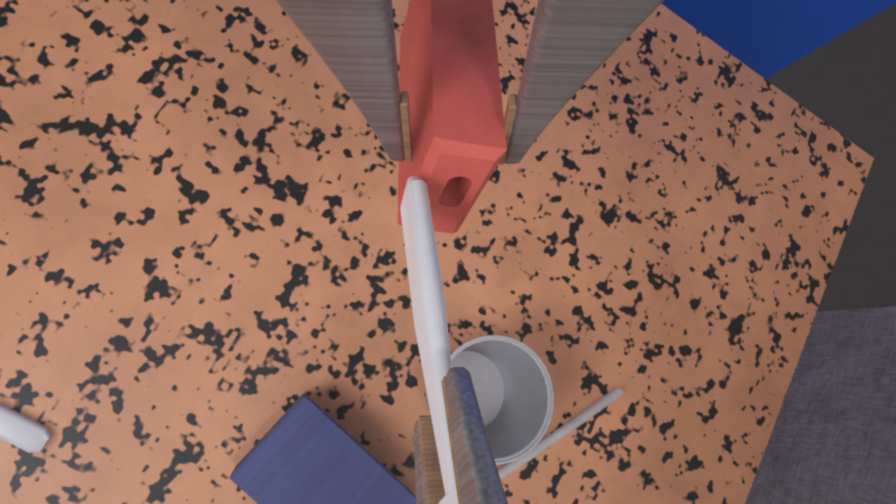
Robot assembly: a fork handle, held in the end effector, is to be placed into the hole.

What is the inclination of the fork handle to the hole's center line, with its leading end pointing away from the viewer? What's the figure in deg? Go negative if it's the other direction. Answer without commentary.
7
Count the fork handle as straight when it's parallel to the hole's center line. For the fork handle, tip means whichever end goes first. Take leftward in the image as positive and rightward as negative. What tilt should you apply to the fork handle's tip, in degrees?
-6°
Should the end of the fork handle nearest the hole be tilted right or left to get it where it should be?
right
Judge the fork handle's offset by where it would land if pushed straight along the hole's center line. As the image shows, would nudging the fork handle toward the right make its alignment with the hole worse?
No
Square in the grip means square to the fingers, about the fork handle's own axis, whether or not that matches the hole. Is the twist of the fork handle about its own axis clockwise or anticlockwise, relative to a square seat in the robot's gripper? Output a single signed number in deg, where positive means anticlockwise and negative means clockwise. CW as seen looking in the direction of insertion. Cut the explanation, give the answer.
2
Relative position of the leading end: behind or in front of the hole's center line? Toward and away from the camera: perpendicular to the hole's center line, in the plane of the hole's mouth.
In front
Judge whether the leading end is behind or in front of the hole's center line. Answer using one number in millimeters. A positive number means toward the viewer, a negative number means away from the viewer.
4.5
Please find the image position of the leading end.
[411, 186]
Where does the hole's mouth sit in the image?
[454, 192]
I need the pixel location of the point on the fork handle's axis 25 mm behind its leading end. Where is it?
[422, 262]
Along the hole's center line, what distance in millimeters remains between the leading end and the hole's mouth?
0.8 mm
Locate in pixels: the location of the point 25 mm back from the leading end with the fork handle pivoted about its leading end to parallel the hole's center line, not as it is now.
[411, 269]
